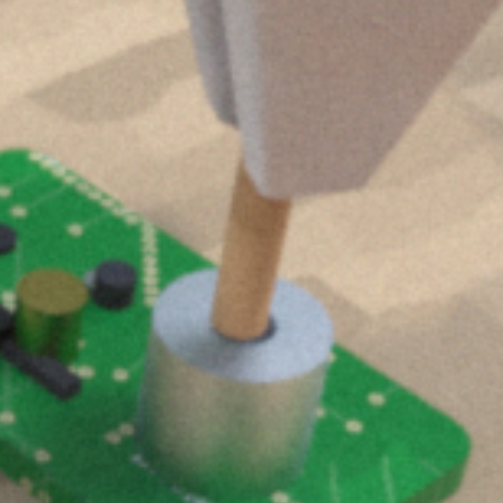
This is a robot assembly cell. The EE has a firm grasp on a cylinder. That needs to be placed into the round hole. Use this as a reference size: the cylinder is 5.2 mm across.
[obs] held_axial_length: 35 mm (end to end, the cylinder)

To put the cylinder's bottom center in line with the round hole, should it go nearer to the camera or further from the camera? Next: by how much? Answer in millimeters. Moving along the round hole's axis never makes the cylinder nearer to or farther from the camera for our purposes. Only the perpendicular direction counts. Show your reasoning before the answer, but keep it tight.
Bottom at (238, 321), round hole at (243, 323)
Gap along the axis ≈ 2.4 mm
Pushed straight in, it lands at (234, 341)
Its miss has a component of 19.2 px nearer to the camera
Scale that way ≈ 6.8 px/mm
Offset = 19.2 / 6.8 = 2.8 mm
Answer: further, 2.8 mm
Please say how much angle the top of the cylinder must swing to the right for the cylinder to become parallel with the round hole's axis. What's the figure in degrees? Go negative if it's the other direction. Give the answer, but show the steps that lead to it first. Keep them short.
Bottom at (238, 321)
10 mm back along its center line: (255, 234)
If it were straight, that would be at (255, 234)
The difference has a component of 0.0 px to the right
At about 11.55 px/mm, that's 0.0 / 11.55 = 0.0 mm
Its top leans asin(0.0 / 10) = 0° that way
Answer: 0
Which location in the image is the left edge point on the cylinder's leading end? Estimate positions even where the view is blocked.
(210, 315)
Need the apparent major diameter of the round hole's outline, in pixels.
68 px
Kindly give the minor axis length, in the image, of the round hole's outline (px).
41 px
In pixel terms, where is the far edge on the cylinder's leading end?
(241, 303)
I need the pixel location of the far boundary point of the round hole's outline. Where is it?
(247, 303)
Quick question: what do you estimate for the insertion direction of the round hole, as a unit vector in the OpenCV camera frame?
[0.00, 0.75, 0.66]
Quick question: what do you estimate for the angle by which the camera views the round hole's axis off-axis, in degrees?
51°
